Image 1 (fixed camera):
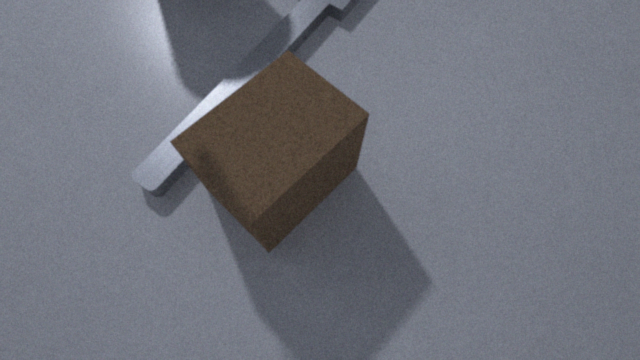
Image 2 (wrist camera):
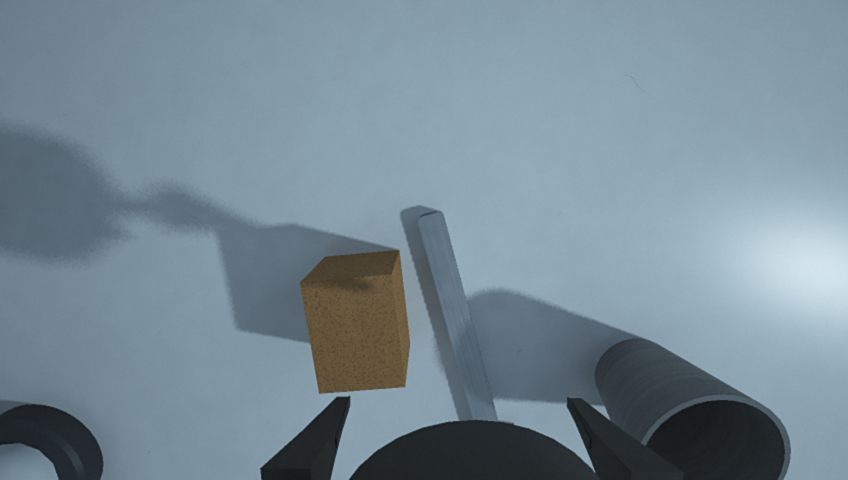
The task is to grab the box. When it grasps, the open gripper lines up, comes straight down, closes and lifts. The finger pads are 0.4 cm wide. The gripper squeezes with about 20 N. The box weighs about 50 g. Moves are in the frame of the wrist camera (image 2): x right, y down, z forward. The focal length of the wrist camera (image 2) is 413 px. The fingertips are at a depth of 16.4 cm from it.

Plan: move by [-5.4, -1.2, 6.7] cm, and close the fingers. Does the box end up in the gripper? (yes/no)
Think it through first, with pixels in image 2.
Open fingertips: [276, 332] and [428, 332]
Their height above the table: 5.9 cm
Way in: clear.
Between the pads: nothing. They close 0.3 cm short of it.
Answer: no
